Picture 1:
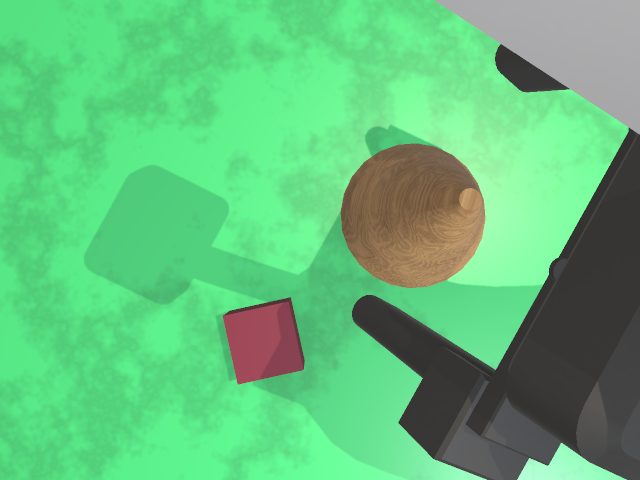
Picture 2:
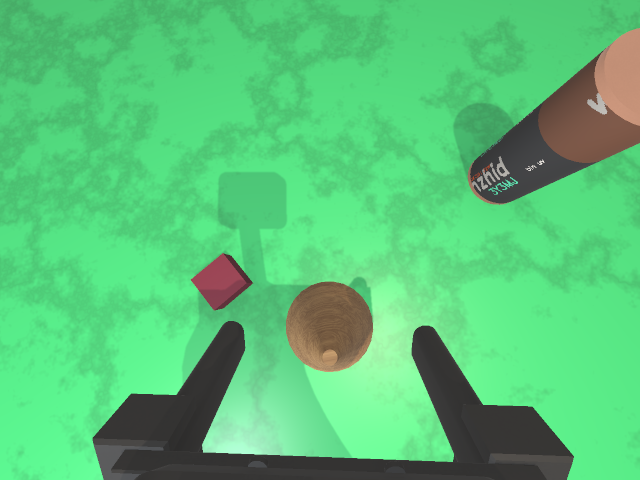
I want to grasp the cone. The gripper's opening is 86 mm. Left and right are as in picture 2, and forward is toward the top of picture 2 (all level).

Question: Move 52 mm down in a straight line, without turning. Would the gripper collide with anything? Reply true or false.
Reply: false
